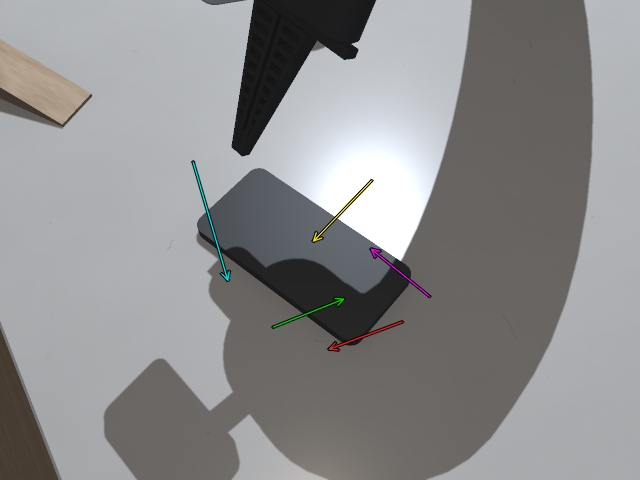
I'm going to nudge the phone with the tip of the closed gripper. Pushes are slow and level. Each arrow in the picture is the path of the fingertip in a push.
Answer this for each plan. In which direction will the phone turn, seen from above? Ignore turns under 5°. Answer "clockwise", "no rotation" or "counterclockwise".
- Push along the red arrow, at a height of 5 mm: clockwise
